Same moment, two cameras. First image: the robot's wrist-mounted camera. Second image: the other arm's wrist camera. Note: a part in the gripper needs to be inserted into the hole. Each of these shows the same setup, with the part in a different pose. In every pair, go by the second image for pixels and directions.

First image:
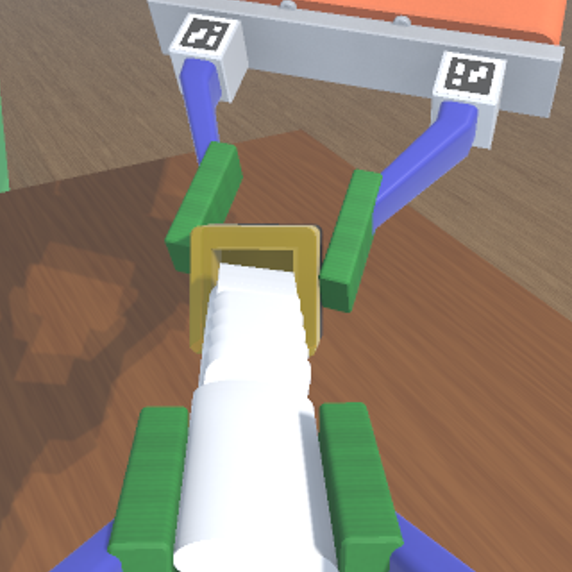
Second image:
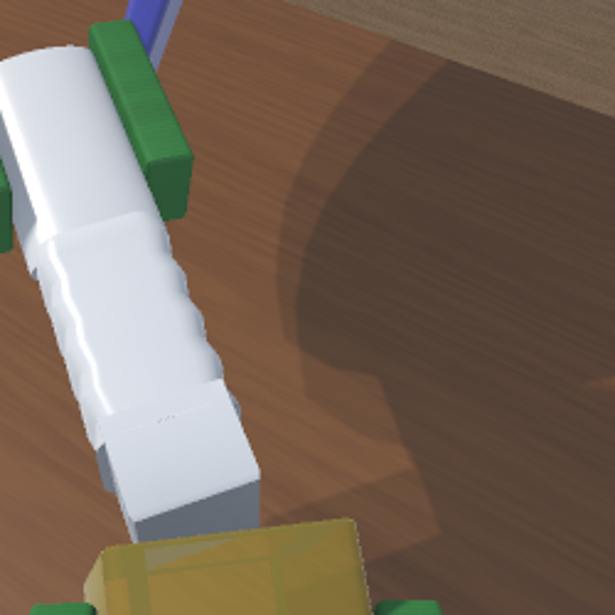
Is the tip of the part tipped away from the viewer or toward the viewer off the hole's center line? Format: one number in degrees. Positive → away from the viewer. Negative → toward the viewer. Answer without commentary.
-14

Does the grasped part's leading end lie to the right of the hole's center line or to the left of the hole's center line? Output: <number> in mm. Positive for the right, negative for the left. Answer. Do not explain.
-1

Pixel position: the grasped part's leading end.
(200,526)

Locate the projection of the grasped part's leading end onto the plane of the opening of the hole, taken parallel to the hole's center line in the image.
(204,555)

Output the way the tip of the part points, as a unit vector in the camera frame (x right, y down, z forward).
[0.34, 0.76, -0.55]

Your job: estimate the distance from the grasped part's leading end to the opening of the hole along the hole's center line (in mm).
4

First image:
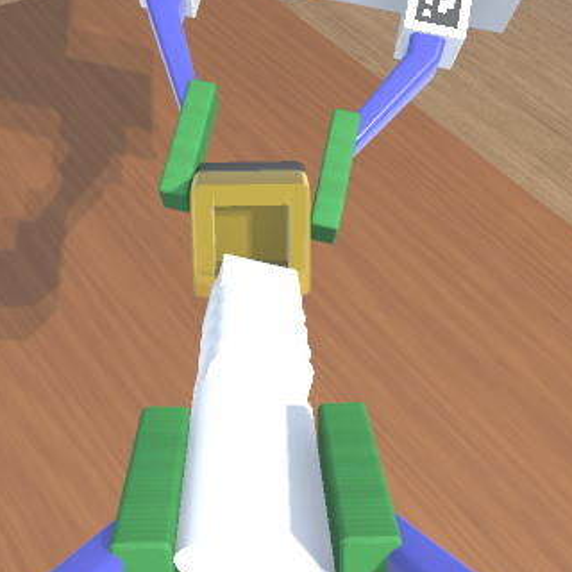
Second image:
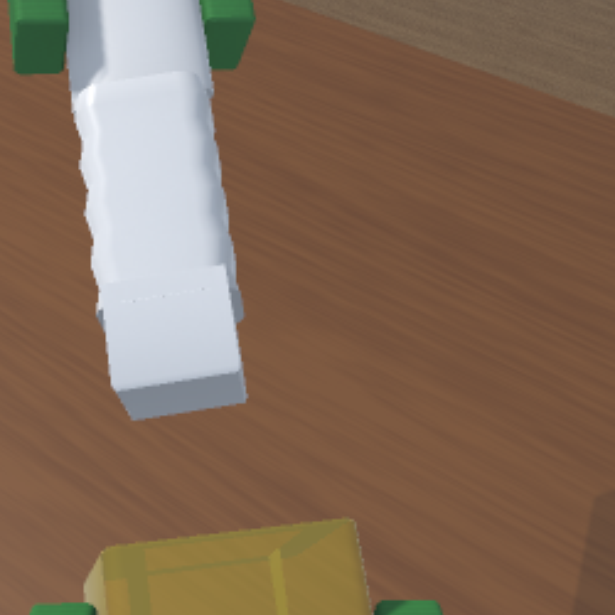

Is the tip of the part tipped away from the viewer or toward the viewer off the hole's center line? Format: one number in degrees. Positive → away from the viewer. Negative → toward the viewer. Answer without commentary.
0

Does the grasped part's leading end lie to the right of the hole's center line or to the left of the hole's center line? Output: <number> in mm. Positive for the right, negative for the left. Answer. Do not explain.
-1

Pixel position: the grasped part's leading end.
(183,397)

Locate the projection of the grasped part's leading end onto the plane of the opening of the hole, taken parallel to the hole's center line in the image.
(205,558)

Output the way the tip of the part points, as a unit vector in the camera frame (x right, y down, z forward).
[0.15, 0.92, -0.37]

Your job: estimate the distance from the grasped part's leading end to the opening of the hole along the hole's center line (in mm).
21

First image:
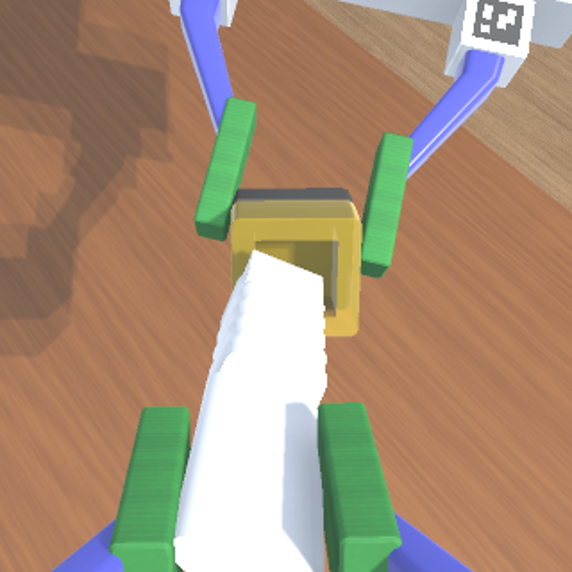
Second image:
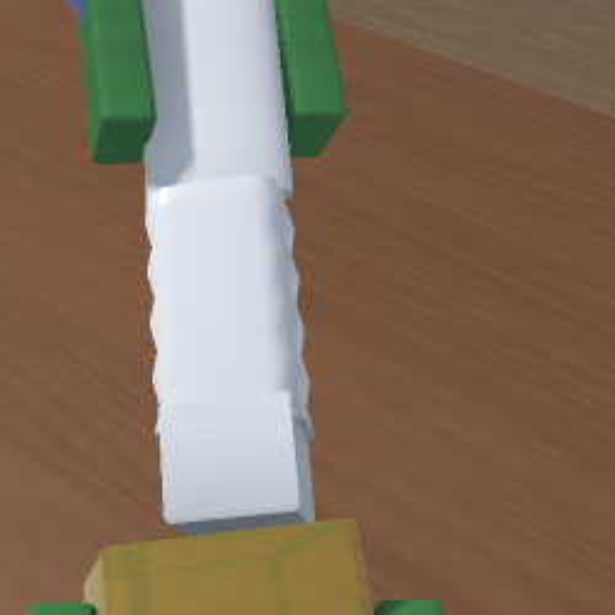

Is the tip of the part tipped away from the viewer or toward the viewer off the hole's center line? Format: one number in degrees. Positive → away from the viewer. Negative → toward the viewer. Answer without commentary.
0

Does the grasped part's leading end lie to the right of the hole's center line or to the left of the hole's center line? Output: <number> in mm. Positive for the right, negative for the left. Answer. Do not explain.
4

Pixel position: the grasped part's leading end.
(243,526)

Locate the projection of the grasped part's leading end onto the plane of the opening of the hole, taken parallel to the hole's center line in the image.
(247,550)

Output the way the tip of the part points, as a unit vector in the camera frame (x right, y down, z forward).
[0.07, 0.93, -0.36]

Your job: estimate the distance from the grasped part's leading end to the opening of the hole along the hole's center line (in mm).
3

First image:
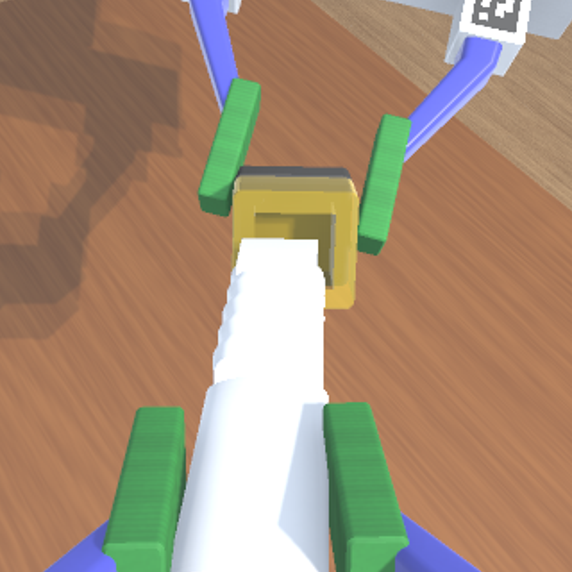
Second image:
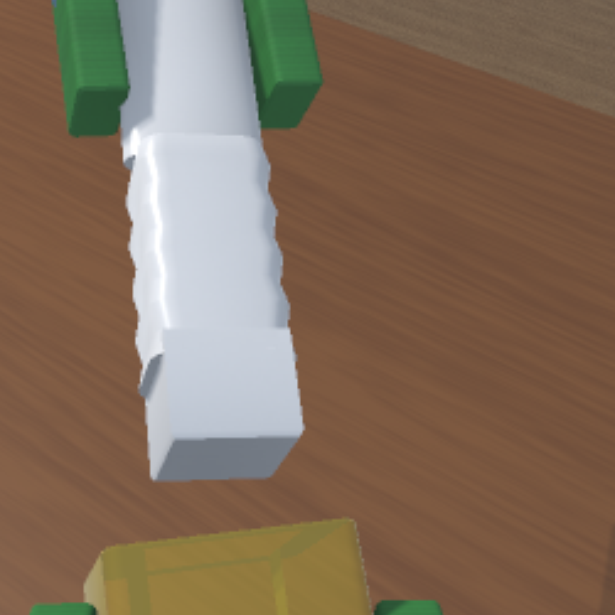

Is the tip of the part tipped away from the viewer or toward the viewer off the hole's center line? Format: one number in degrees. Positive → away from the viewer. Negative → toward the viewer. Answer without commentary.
-7

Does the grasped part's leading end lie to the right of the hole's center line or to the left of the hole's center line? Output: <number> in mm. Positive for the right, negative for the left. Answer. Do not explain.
3

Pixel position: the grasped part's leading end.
(225,459)

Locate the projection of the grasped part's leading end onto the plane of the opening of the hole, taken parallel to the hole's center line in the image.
(238,549)

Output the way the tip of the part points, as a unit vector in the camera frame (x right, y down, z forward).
[0.10, 0.88, -0.47]

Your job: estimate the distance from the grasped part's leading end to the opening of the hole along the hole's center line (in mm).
11
